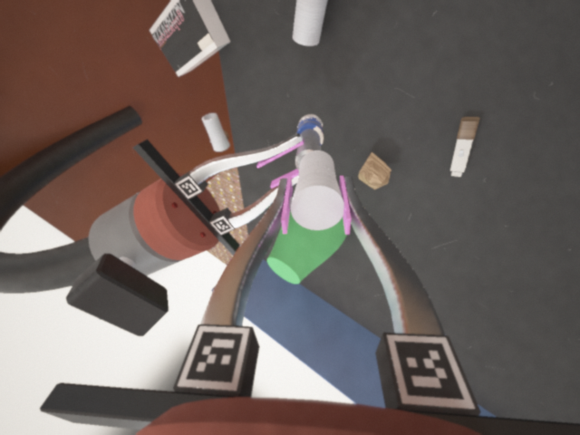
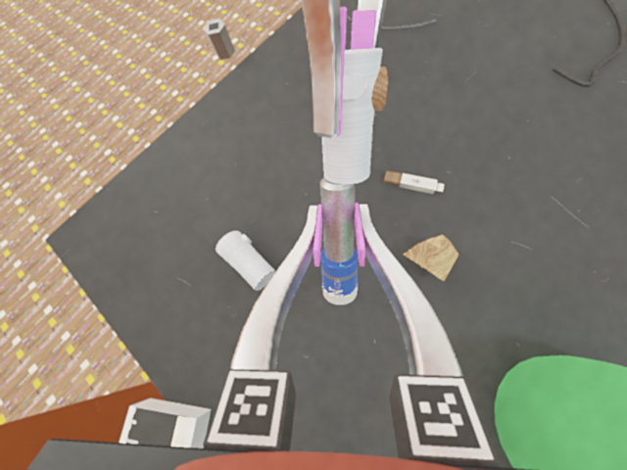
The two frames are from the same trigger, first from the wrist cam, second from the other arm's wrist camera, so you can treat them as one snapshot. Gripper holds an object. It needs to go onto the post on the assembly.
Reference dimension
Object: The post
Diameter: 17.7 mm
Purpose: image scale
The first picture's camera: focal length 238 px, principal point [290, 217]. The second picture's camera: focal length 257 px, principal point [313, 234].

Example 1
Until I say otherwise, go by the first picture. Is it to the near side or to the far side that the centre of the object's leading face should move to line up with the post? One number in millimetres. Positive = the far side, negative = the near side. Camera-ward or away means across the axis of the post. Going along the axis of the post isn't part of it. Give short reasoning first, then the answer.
The first picture: leading end at [316, 166], post at [308, 163]
The second picture: leading end at [346, 174], post at [337, 178]
Let g be the gap along the axis, d the offset away from the first picture's camera, and s the offset to the right in the first picture
s ≈ 5.7 mm
In the first picture it looks 1.9 mm out along the axis: 0.4 g + 0.92 d - 0.04 s = 1.9
In the second picture it looks 1.9 mm out along the axis: 0.9 g - 0.2 d + 0.38 s = 1.9
Solving: g = 0.2 mm, d = 2.2 mm
Answer: -2.2

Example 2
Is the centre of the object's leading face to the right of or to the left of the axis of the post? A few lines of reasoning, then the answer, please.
Leading end at [316, 166], post at [308, 163]
Gap along the axis ≈ 0.2 mm
Pushed straight on, it lands at [316, 166]
Its miss has a component of 8.5 px right
Scale that way ≈ 1.49 px/mm
Offset = 8.5 / 1.49 = 5.7 mm
Answer: Right

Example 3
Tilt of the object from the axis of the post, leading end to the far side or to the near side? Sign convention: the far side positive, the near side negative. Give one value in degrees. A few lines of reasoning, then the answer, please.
Leading end at [316, 166]
50 mm back along its center line: [317, 207]
If it were straight, that would be at [317, 208]
The difference has a component of 0.1 px to the near side
At about 1.65 px/mm, that's 0.1 / 1.65 = 0.1 mm
Its rear end leans asin(0.1 / 50) = 0° that way
Answer: 0
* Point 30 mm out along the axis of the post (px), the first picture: [307, 184]
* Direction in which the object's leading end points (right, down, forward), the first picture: [0.08, -0.59, 0.81]
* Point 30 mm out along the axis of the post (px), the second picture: [336, 114]
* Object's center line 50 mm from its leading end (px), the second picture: [346, 55]
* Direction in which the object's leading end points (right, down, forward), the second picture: [0.08, 0.79, 0.61]
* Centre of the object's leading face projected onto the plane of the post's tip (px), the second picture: [346, 174]
